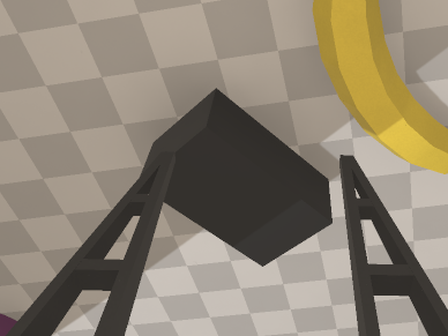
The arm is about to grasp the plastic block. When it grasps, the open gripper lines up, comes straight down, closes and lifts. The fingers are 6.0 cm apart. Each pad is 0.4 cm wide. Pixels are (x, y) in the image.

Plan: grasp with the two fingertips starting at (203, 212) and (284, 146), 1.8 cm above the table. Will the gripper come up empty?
No
